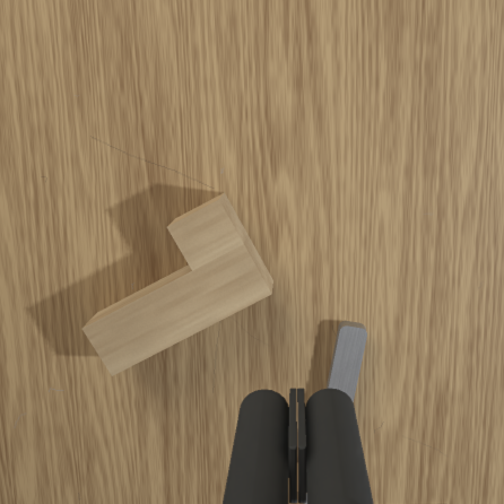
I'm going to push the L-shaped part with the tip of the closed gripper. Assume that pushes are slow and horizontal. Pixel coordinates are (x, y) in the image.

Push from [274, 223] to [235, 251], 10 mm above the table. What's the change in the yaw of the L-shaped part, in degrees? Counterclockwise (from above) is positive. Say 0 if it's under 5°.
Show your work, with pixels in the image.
In the image, it goes mostly left.
The center of mass is at [186, 288].
The push's line passes through the center of mass.
Pushing left, through the center of mass, slides it with almost no turn.
Answer: 0
